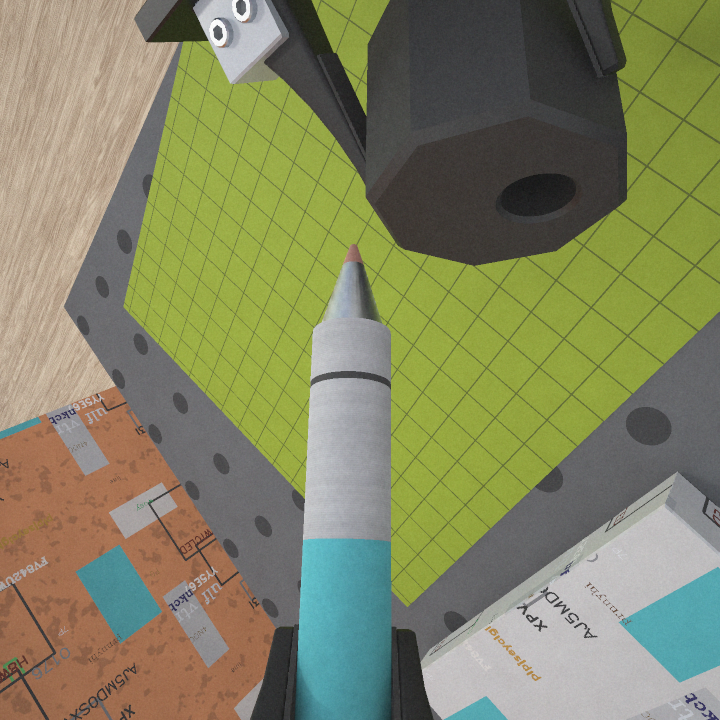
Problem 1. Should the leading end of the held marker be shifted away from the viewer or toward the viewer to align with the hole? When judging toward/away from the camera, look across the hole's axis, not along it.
Away
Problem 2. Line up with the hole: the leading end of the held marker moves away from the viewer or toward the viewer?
Away
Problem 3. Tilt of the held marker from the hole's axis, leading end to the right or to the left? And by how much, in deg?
0°
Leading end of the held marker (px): [353, 246]
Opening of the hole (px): [538, 200]
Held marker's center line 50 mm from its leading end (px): [346, 572]
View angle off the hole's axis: 56°
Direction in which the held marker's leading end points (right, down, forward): [0.02, -0.94, 0.35]
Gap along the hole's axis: 11 mm
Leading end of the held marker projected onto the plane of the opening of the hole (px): [354, 191]
